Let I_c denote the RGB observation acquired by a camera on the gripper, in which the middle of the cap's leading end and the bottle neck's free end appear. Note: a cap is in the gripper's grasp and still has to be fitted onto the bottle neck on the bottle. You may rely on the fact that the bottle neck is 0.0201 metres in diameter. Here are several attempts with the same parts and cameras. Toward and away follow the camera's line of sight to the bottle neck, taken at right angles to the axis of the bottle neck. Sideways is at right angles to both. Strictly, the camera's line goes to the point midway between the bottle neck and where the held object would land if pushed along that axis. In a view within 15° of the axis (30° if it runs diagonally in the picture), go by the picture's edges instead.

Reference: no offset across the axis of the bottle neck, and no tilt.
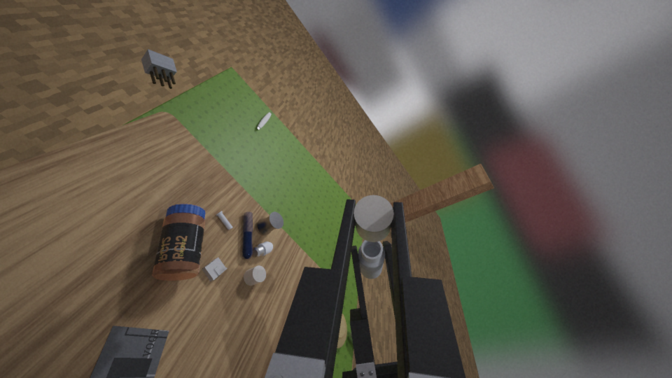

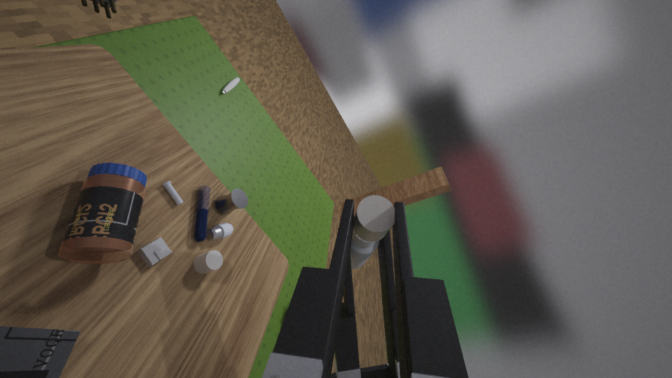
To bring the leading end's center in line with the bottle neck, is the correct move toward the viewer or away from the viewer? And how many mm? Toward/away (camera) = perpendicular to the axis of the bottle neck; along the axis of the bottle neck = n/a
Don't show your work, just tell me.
0 mm
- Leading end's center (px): (370, 224)

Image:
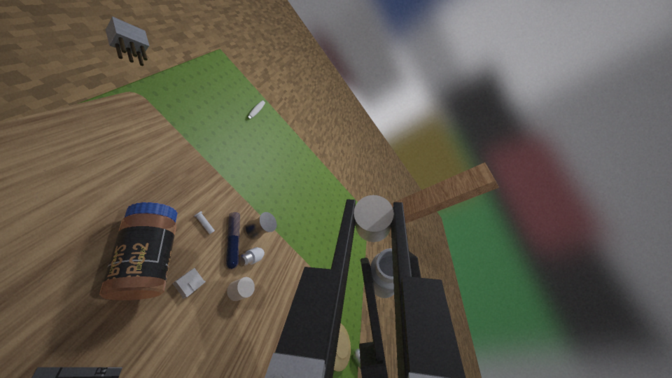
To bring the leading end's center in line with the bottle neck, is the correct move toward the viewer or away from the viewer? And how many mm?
Toward, 23 mm
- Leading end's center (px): (373, 225)

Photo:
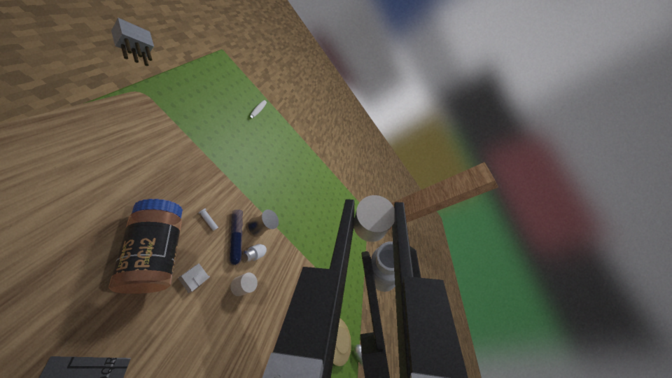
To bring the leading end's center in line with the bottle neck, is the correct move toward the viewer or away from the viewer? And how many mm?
Toward, 17 mm
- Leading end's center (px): (370, 224)
